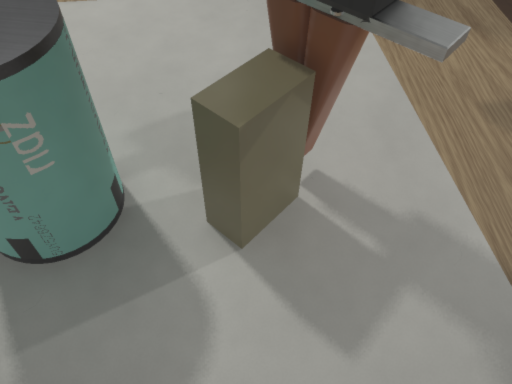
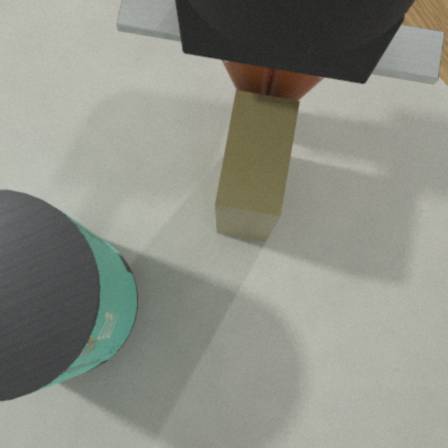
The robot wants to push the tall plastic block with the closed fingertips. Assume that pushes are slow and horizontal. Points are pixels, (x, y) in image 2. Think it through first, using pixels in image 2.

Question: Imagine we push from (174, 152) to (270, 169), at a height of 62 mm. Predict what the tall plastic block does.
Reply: Center of mass: (252, 175)
The push is 62 mm up, and the edge of the base is 13 mm past the center of mass.
Tipping takes table friction over about 0.2, and most tables have more.
Answer: It starts to tip over.
